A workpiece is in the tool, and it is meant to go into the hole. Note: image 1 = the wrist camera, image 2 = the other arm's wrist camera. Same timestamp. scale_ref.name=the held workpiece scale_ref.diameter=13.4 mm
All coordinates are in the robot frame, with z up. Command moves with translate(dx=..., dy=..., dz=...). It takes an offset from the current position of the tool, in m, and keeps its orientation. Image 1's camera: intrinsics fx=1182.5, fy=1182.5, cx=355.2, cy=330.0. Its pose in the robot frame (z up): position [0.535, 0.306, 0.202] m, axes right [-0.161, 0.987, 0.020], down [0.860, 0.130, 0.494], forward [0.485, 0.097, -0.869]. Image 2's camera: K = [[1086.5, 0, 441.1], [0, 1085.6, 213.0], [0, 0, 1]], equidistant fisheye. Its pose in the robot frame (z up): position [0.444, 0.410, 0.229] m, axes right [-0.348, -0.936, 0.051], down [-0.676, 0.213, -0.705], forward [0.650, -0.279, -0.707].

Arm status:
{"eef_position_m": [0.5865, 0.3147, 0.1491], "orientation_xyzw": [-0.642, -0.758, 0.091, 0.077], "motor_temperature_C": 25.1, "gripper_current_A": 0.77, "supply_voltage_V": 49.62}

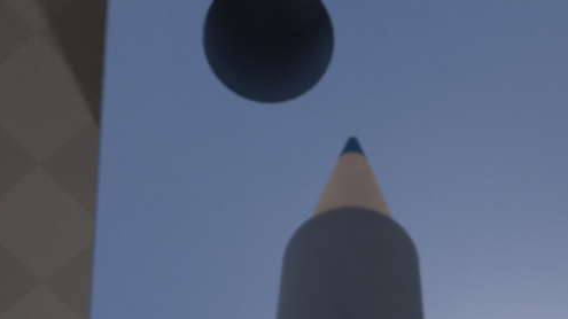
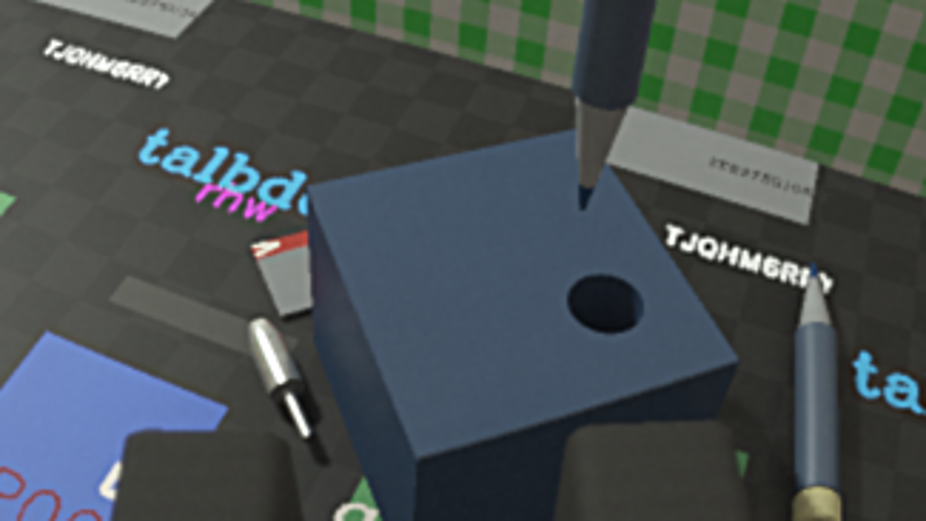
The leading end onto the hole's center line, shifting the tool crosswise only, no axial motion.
translate(dx=-0.0005, dy=-0.0118, dz=0.0000)
